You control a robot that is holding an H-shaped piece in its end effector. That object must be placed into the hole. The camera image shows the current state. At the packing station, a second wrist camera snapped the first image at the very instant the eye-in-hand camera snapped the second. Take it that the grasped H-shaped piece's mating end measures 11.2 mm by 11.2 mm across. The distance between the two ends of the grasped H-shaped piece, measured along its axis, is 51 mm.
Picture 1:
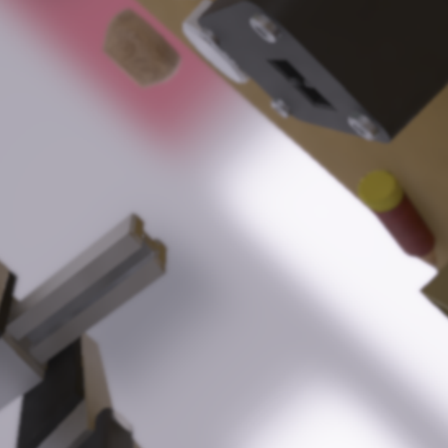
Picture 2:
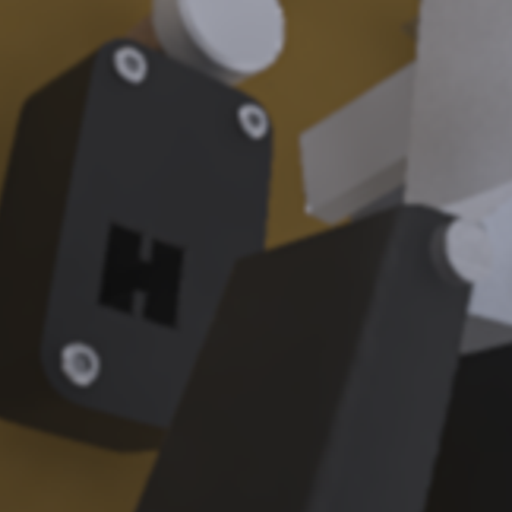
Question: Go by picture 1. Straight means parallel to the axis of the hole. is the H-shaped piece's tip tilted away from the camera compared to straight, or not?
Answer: no
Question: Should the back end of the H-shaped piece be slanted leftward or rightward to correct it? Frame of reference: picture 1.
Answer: It should be slanted rightward.
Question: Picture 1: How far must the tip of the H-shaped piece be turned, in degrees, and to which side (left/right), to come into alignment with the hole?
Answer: 8.6 degrees, left
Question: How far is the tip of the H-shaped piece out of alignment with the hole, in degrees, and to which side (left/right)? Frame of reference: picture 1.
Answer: 8.6 degrees, right
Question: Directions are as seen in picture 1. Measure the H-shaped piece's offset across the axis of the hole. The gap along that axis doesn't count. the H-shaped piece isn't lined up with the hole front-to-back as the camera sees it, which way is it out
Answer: back, away from the camera
